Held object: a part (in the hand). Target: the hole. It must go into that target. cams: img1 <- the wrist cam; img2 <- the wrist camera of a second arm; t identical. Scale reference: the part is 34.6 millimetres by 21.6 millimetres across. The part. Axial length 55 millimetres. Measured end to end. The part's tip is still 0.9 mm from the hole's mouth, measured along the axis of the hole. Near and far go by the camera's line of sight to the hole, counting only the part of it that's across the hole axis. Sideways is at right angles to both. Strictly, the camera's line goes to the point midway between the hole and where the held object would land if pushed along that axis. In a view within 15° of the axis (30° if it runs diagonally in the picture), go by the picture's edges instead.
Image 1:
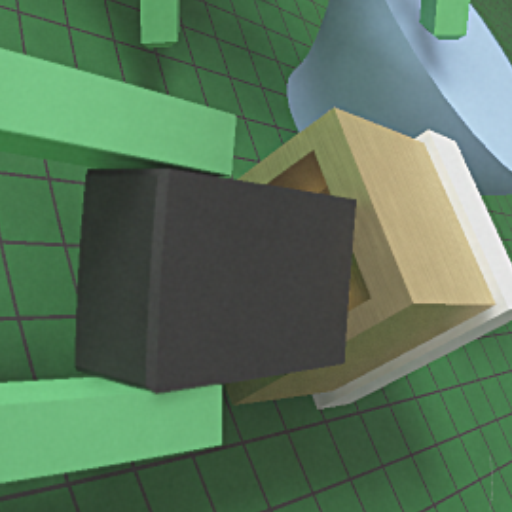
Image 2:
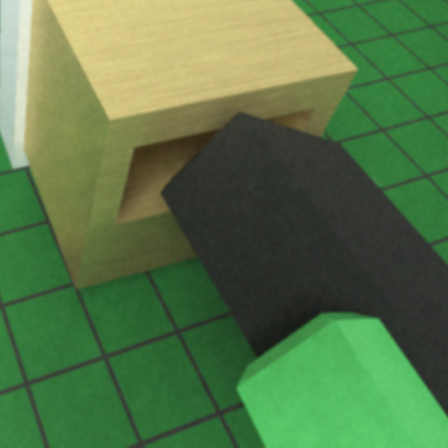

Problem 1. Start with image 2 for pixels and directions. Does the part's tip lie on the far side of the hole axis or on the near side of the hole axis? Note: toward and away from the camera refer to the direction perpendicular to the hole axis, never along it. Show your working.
Image 2: tip at [250, 162], hole at [211, 168]
Image 1: tip at [312, 277], hole at [301, 247]
Let g be the gap along the axis, d the offset away from image 2's camera, and s the offset to the right in image 2
s ≈ 6.7 mm
In image 2 it looks 2.6 mm out along the axis: 0.88 g + 0.47 d - 0.01 s = 2.6
In image 1 it looks 6.3 mm across the axis (down is positive): 0.92 d + 0.39 s = 6.3
Solving: g = 0.9 mm, d = 4.0 mm
Answer: far side
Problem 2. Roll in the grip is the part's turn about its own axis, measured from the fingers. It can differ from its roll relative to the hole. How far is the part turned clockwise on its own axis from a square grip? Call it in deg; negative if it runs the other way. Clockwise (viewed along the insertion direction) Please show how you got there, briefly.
Across its tip, its midline runs from [217, 193] to [286, 128]
Square in the fingers, that would run from [218, 194] to [284, 128]
So it's rolled about 3° clockwise
Answer: +3
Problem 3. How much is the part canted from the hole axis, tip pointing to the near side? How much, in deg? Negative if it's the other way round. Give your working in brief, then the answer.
Tip at [250, 162]
20 mm back along its center line: [315, 250]
If it were straight, that would be at [311, 251]
The difference has a component of 0.9 px to the far side
At about 2.04 px/mm, that's 0.9 / 2.04 = 0.4 mm
Its tail end leans asin(0.4 / 20) = 1° that way, so its tip points to the near side
Answer: +1
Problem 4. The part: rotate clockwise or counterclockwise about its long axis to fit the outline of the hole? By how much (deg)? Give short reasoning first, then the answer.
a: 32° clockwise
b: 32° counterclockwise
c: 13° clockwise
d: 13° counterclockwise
Across its tip, its midline runs from [217, 193] to [286, 128]
Matched to the hole, that would run from [236, 191] to [265, 129]
So it's rolled about 32° clockwise
Answer: b
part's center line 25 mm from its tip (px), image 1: [235, 277]
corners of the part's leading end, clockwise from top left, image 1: [284, 202], [354, 205], [343, 357], [273, 344]
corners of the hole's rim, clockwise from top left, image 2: [134, 147], [315, 108], [274, 185], [114, 224]
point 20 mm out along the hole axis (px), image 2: [268, 259]
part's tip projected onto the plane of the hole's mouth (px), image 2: [248, 158]
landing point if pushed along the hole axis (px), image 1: [314, 277]
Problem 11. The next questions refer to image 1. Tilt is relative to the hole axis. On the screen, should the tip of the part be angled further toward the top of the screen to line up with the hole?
No
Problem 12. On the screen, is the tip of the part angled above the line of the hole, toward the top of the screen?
Yes
